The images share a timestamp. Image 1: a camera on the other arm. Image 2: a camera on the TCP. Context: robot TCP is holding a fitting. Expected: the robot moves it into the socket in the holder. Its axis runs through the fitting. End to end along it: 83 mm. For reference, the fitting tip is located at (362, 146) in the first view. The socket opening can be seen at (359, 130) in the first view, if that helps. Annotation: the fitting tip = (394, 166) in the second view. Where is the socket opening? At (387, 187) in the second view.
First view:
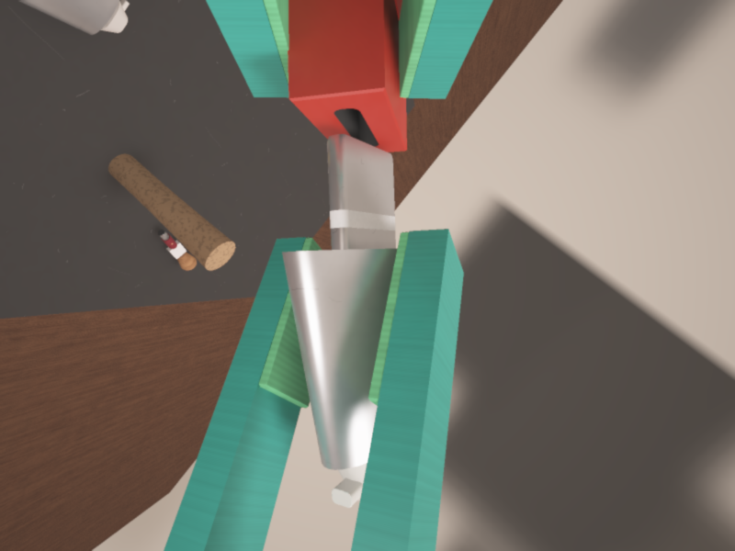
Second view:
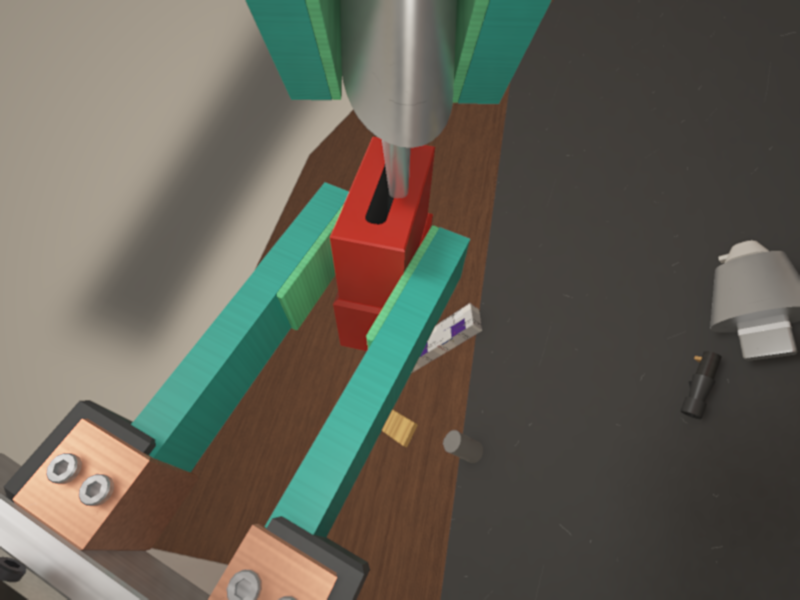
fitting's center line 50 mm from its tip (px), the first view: (371, 355)
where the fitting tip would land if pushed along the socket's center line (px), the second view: (394, 172)
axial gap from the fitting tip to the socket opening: 1.8 mm
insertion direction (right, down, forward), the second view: [-0.02, 0.55, 0.83]
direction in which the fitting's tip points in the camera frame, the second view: [-0.01, 0.58, 0.81]
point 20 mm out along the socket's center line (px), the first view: (360, 220)
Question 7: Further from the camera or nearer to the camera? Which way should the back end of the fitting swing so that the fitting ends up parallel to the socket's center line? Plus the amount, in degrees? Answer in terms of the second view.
nearer, 2°
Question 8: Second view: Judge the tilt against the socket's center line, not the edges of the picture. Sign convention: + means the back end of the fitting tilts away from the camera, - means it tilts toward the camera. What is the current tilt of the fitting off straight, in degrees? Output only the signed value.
+2
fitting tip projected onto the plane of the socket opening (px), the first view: (362, 138)
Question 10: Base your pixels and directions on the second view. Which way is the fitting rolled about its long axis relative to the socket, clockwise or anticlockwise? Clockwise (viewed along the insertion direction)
anticlockwise
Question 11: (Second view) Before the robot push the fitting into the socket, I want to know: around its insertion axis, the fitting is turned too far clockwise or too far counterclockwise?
Too far counterclockwise
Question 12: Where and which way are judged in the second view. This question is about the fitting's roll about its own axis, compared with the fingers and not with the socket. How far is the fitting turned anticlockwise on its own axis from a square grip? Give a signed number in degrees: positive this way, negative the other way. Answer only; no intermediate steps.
7
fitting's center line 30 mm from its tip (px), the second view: (395, 39)
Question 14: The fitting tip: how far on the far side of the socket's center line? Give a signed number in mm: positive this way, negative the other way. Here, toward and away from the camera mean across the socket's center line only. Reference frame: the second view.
5.7
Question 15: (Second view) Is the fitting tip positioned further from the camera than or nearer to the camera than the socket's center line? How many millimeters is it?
further, 5.7 mm
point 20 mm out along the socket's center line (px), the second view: (387, 114)
